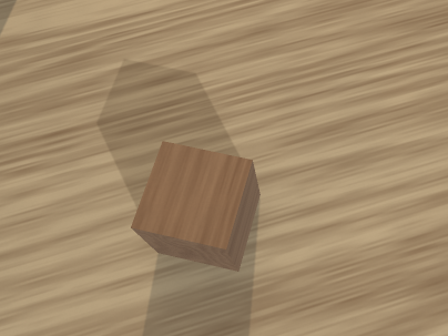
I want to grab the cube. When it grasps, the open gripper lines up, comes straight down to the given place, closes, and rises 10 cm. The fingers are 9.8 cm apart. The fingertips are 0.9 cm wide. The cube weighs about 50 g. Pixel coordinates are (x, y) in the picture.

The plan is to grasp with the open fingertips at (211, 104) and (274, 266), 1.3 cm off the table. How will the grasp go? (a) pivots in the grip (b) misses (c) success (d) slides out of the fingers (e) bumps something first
d
